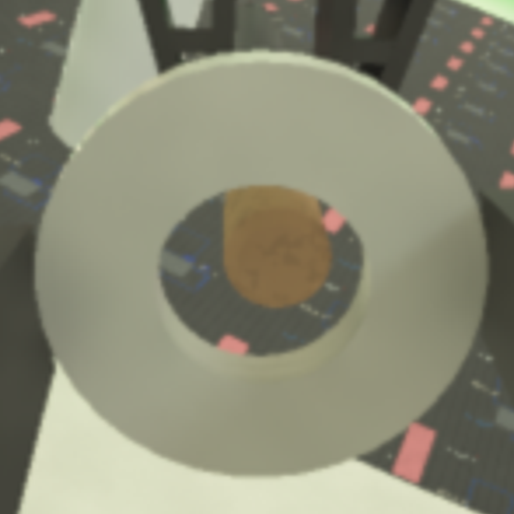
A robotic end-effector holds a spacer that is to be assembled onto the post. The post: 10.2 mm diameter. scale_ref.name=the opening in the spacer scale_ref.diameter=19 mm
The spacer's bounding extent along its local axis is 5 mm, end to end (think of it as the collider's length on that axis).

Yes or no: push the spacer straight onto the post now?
Yes. It's lined up and straight, so guide it straight on.
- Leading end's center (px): (260, 265)
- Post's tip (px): (278, 263)
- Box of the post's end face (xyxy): [237, 225, 319, 300]
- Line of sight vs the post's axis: 22°
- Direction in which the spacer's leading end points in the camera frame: [-0.10, -0.21, 0.97]
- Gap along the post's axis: 1.2 mm
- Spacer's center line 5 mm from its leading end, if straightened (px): (262, 286)
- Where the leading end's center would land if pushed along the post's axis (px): (260, 260)
